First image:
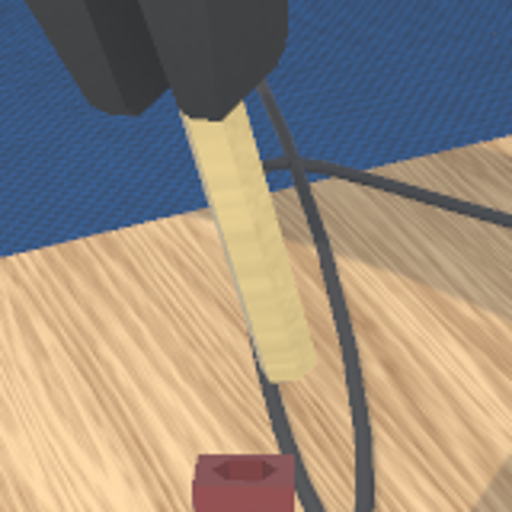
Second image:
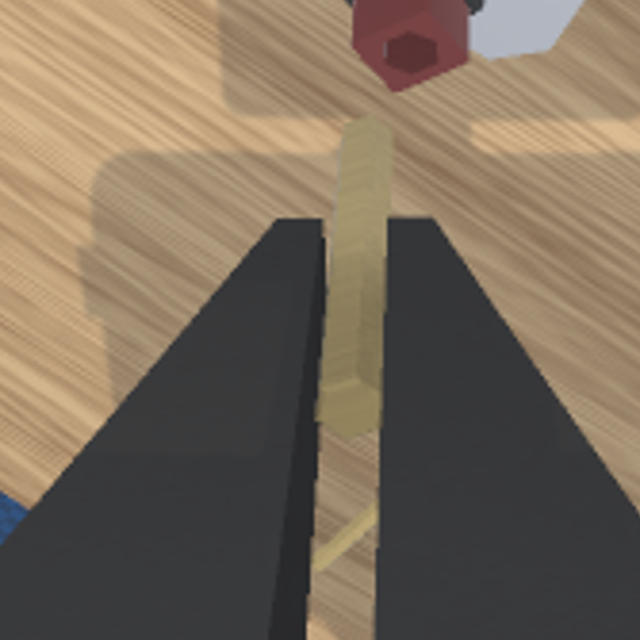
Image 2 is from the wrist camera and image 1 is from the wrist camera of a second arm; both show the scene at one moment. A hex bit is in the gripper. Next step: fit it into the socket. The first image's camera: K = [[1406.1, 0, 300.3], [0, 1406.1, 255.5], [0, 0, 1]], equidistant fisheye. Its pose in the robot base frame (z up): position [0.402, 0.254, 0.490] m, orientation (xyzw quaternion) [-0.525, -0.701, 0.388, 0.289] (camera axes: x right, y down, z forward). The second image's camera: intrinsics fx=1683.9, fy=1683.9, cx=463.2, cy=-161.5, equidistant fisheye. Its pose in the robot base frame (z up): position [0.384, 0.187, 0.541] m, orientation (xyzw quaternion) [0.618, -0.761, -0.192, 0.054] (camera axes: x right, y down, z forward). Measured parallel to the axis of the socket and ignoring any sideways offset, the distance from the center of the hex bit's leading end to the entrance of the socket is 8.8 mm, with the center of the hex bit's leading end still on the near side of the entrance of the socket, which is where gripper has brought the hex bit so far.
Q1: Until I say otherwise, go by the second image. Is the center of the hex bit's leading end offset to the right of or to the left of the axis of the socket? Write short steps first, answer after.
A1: Tip at (366, 138), socket at (410, 53)
Gap along the axis ≈ 8.8 mm
Pushed straight in, it lands at (369, 61)
Its miss has a component of 41.4 px to the left
Scale that way ≈ 11.83 px/mm
Offset = 41.4 / 11.83 = 3.5 mm
Final answer: left

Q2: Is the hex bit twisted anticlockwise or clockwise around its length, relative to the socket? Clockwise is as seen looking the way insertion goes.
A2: clockwise

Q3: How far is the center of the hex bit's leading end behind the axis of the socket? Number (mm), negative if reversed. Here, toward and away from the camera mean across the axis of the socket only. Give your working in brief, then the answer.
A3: The second image: tip at (366, 138), socket at (410, 53)
The first image: tip at (289, 367), socket at (244, 469)
Let g be the gap along the axis, d the offset away from the second image's camera, and s the offset to the right in the second image
s ≈ -3.5 mm
In the second image it looks 7.0 mm out along the axis: 0.71 g + 0.7 d + 0.01 s = 7.0
In the first image it looks 7.7 mm out along the axis: 0.93 g + 0.3 d + 0.22 s = 7.7
Solving: g = 8.7 mm, d = 1.2 mm
Final answer: 1.2

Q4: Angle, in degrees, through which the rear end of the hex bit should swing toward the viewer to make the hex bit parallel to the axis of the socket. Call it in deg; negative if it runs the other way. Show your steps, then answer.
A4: If it were straight, the hex bit would be seen about 48° from end-on
It's seen about 24° from end-on
Its rear end leans 48 - 24 = 24° toward the viewer, so its tip points away from the viewer
Final answer: -24
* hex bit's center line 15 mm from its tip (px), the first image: (239, 202)
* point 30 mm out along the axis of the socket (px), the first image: (241, 84)
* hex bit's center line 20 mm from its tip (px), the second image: (359, 252)
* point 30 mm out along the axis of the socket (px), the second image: (408, 346)
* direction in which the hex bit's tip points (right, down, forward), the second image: [-0.03, -0.23, 0.97]
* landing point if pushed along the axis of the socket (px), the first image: (290, 474)
